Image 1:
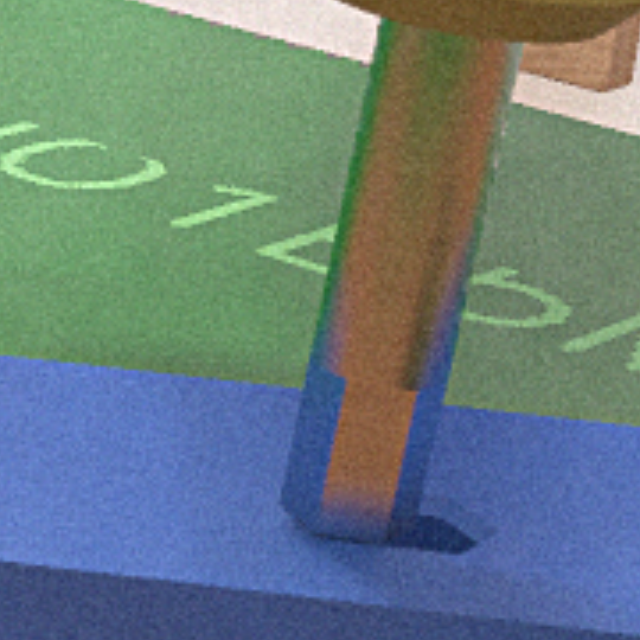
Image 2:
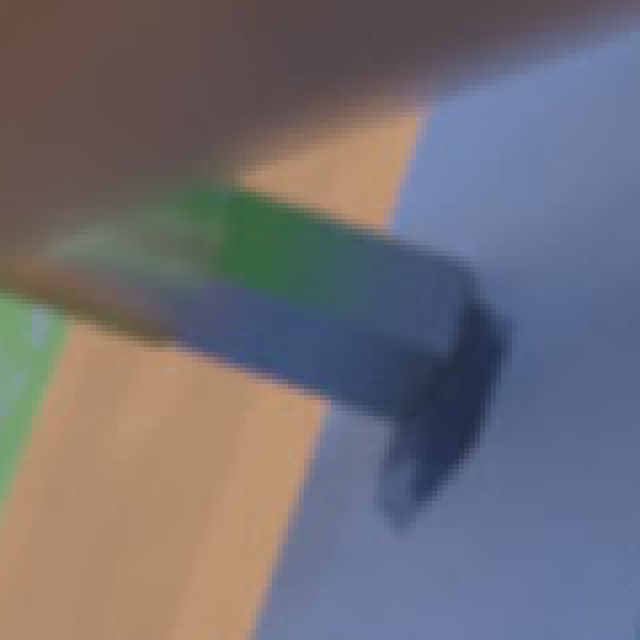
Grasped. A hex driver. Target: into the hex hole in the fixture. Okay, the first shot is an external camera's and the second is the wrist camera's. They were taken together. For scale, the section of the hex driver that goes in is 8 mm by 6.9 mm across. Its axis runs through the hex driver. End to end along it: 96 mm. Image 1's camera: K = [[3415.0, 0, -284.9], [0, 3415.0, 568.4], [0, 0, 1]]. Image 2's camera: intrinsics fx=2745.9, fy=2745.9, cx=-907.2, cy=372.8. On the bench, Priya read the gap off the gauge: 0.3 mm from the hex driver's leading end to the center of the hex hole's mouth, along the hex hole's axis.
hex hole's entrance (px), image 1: (411, 520)
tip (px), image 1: (345, 522)
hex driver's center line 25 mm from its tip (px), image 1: (433, 113)
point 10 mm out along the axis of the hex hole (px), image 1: (437, 362)
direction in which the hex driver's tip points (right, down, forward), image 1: [-0.12, 0.91, 0.40]
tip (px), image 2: (432, 341)
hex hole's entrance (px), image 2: (440, 416)
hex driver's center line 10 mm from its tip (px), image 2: (191, 258)
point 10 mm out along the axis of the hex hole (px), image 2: (196, 317)
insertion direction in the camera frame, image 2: [0.91, 0.39, -0.11]
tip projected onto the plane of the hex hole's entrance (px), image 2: (440, 344)
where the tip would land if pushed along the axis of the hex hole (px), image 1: (344, 528)
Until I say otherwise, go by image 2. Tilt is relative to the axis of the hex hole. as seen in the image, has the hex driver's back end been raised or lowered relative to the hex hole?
it's been lowered.
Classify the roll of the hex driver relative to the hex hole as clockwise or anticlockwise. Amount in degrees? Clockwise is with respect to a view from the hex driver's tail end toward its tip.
anticlockwise, 0.2 degrees
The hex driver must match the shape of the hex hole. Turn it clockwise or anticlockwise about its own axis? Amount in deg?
clockwise, 0.2 degrees
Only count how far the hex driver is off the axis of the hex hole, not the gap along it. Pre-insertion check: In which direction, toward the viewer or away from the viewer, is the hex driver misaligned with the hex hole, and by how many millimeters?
Away from the viewer, 3.9 mm
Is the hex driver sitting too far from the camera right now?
Yes
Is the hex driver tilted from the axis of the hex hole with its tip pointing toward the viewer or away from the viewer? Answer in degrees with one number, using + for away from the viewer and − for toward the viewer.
1.1
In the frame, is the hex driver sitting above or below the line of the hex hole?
Above
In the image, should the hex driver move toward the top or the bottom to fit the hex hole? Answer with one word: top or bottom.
bottom
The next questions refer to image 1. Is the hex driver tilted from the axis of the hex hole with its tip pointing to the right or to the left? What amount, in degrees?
left, 3.1 degrees
